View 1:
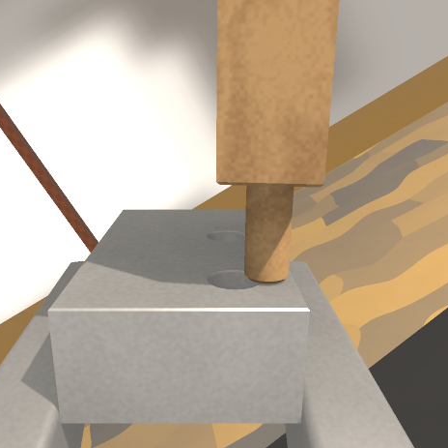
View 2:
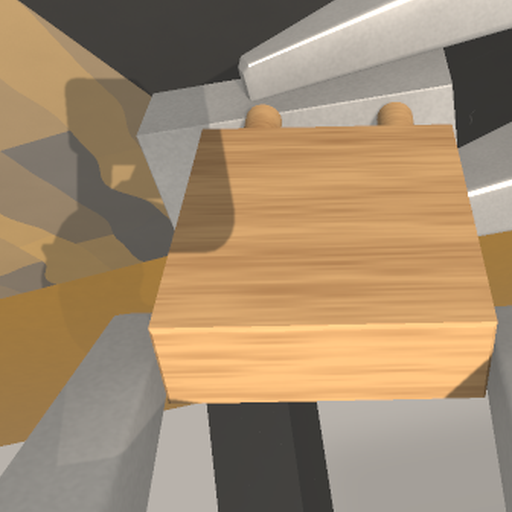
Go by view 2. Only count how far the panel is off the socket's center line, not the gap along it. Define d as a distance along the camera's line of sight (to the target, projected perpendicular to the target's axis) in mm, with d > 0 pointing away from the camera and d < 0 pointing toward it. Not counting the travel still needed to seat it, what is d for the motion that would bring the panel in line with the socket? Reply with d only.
6

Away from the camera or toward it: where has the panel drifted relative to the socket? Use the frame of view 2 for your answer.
Toward it

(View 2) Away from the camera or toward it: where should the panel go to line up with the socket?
Away from it

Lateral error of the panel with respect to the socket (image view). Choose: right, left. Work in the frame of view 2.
Left

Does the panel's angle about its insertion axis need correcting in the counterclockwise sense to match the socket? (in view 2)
Yes.
